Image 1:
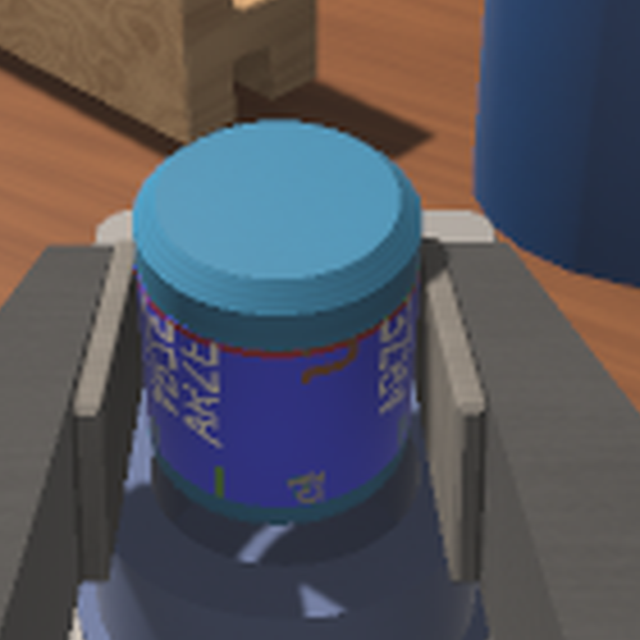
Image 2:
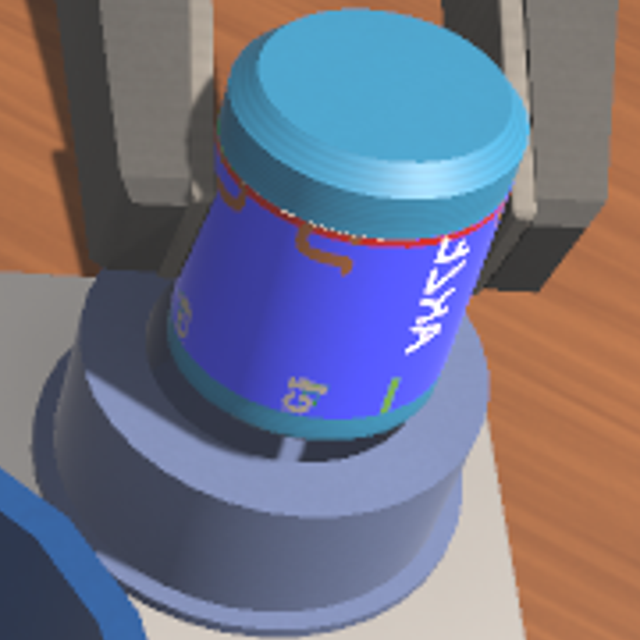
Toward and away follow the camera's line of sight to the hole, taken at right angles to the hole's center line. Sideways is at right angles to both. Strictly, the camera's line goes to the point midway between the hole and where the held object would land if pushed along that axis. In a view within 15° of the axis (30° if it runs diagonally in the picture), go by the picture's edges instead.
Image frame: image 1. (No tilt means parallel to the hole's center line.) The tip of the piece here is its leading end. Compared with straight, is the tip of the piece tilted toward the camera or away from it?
The tip is tilted 6° away from the camera.
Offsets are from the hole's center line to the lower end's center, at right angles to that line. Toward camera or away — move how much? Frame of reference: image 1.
2.3 mm toward the camera.
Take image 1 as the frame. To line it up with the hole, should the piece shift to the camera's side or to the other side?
the camera's side
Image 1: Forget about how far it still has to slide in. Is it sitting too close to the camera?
No
